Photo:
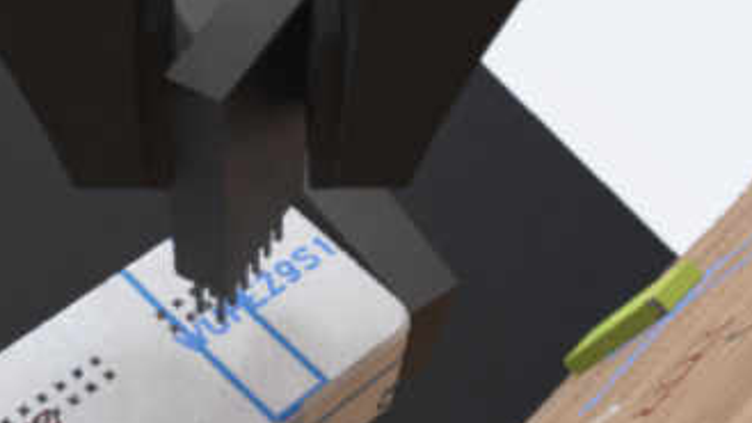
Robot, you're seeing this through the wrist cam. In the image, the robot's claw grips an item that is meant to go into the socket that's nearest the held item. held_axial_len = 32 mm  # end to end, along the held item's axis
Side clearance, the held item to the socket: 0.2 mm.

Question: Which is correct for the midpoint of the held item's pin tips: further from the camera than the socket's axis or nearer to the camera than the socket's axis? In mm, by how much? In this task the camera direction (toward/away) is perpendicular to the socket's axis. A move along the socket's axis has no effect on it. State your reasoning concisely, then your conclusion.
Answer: Tip at (240, 275), socket at (209, 292)
Gap along the axis ≈ 8.2 mm
Pushed straight in, it lands at (239, 320)
Its miss has a component of 28.5 px nearer to the camera
Scale that way ≈ 6.99 px/mm
Offset = 28.5 / 6.99 = 4.1 mm
Final answer: 4.1 mm nearer
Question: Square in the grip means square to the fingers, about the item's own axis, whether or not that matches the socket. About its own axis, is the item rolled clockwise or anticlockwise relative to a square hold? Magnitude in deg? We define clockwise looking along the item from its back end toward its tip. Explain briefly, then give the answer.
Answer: Across its tip, its midline runs from (227, 269) to (253, 281)
Square in the fingers, that would run from (225, 275) to (255, 275)
So it's rolled about 30° clockwise
Final answer: 30 degrees clockwise
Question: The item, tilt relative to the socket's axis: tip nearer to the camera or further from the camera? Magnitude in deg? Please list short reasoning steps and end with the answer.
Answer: If it were straight, the item would be seen about 39° from end-on
It's seen about 39° from end-on
Its back end leans 39 - 39 = 0°
Final answer: 0 degrees
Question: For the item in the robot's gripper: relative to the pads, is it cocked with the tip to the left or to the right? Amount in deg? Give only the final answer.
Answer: 0 degrees
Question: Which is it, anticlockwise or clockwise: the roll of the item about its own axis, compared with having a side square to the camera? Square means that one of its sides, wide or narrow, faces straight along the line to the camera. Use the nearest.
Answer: clockwise
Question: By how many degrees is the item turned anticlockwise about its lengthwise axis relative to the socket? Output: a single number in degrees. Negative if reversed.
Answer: 19
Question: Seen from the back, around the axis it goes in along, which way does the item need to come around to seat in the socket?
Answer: Clockwise
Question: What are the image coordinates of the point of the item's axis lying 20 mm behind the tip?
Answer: (240, 136)
